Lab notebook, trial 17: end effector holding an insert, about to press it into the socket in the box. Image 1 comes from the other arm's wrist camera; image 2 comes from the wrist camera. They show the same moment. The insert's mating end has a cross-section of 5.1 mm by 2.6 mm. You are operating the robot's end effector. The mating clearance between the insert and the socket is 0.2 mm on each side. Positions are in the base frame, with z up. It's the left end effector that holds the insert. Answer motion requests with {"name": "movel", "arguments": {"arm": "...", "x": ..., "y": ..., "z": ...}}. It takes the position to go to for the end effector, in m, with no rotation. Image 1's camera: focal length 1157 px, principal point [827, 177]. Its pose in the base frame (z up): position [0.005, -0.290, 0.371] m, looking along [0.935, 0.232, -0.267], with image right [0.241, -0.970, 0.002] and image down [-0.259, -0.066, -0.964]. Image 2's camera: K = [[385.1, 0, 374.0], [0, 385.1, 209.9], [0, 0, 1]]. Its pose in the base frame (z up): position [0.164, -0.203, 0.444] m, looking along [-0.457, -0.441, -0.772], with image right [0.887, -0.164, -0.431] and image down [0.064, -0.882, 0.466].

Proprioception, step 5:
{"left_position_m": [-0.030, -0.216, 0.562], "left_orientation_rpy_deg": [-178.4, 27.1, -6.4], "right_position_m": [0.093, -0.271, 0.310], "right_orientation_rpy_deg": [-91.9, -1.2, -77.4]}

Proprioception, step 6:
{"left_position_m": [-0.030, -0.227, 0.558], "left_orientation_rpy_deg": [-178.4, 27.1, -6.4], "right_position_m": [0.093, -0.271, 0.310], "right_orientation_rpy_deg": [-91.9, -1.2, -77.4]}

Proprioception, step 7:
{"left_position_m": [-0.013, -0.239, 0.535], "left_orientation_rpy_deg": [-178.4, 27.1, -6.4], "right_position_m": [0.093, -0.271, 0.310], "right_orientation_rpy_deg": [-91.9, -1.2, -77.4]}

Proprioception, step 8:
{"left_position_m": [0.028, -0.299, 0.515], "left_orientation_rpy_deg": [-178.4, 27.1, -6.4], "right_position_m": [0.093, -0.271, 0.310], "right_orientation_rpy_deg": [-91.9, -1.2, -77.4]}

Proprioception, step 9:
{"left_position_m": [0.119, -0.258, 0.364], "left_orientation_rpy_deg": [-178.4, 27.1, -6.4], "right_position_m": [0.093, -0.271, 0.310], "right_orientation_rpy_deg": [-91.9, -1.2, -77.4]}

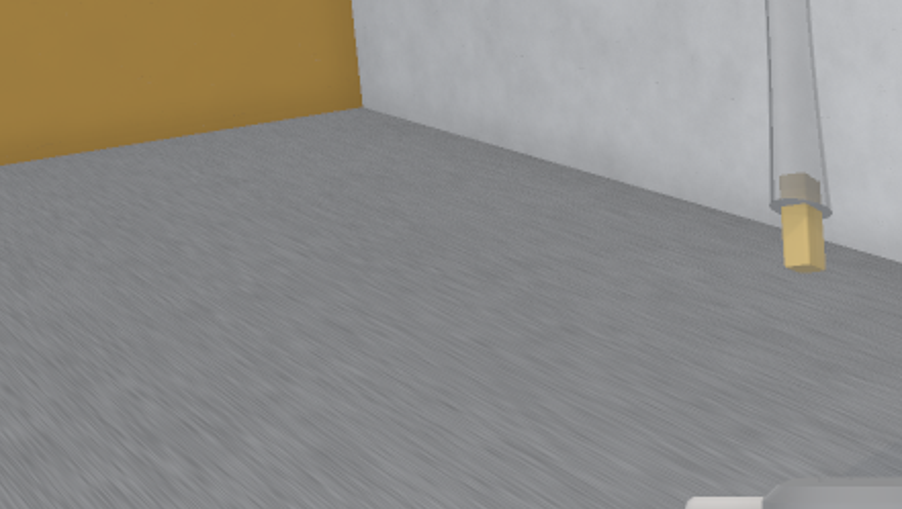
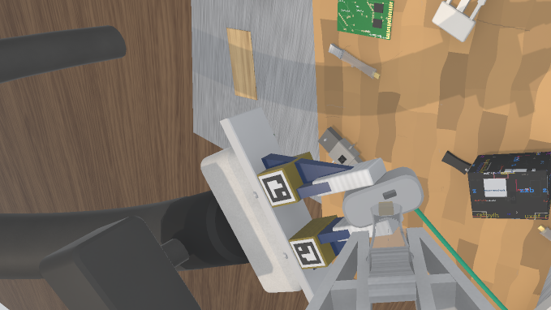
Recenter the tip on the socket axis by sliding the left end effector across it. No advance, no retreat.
{"name": "movel", "arguments": {"arm": "left", "x": 0.121, "y": -0.260, "z": 0.363}}
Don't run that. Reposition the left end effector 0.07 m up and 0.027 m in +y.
{"name": "movel", "arguments": {"arm": "left", "x": 0.119, "y": -0.231, "z": 0.434}}
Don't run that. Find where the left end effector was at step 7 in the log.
[-0.013, -0.239, 0.535]
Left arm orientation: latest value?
[-178.4, 27.1, -6.4]
